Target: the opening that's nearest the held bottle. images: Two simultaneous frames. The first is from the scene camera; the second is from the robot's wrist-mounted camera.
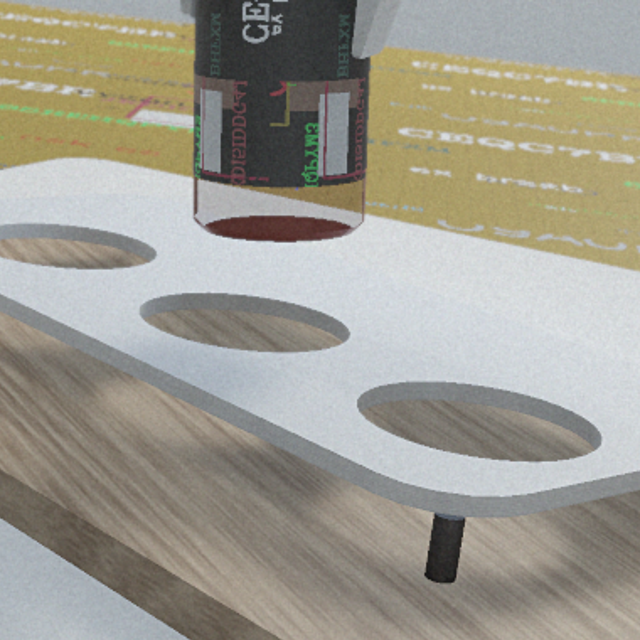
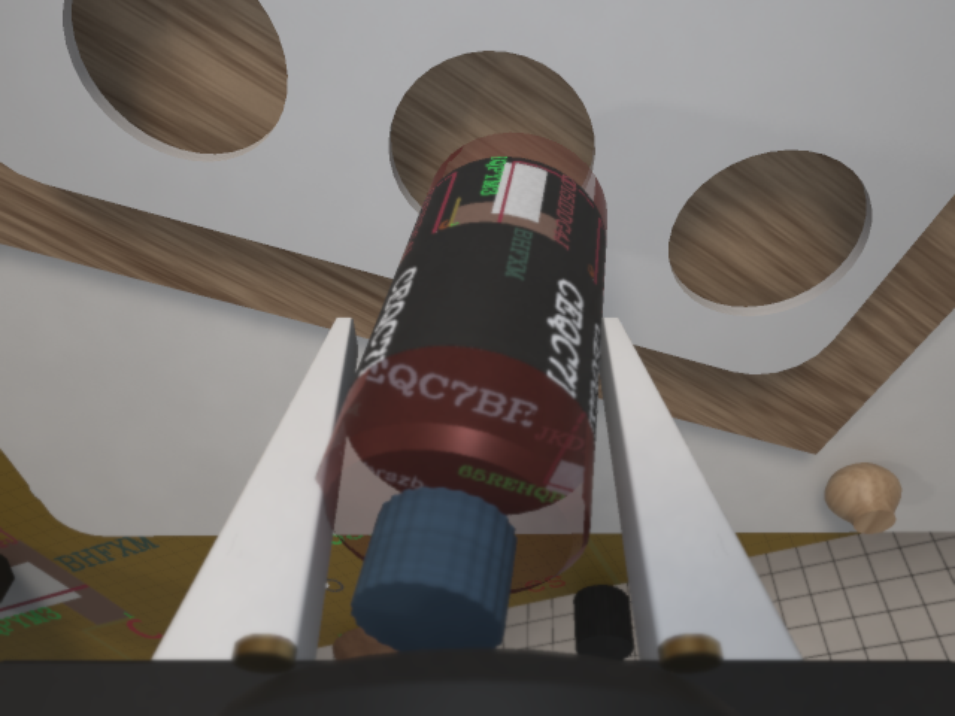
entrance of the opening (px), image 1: (244, 321)
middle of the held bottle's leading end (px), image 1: (278, 228)
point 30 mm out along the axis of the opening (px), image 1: (261, 176)
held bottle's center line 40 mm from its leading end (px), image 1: (282, 23)
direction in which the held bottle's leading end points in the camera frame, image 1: [0.00, 0.96, 0.27]
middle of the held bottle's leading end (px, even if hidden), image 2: (517, 211)
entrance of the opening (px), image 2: (491, 156)
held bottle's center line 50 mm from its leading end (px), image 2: (475, 399)
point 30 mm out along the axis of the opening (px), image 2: (484, 232)
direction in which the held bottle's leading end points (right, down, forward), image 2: [0.16, -0.68, 0.72]
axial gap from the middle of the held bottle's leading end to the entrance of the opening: 21 mm
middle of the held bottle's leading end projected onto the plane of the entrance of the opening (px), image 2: (518, 160)
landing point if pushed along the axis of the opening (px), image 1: (266, 328)
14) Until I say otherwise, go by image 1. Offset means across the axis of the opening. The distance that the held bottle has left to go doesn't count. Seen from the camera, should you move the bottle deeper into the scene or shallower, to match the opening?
Deeper
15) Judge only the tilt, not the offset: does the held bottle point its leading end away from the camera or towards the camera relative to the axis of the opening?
towards
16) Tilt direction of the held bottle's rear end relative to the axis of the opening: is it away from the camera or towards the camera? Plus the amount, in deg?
away, 1.8°
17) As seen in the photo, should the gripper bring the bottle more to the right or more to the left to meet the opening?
It should bring it more to the left.
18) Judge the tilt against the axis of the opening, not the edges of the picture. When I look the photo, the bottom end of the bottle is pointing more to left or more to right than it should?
right
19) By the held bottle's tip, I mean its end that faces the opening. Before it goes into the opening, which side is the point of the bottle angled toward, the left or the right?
It's angled toward the right.
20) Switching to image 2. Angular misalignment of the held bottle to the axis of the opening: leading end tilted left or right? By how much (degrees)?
right, 5.8°
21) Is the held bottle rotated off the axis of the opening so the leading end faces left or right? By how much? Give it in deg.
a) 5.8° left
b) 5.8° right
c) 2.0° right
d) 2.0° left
b
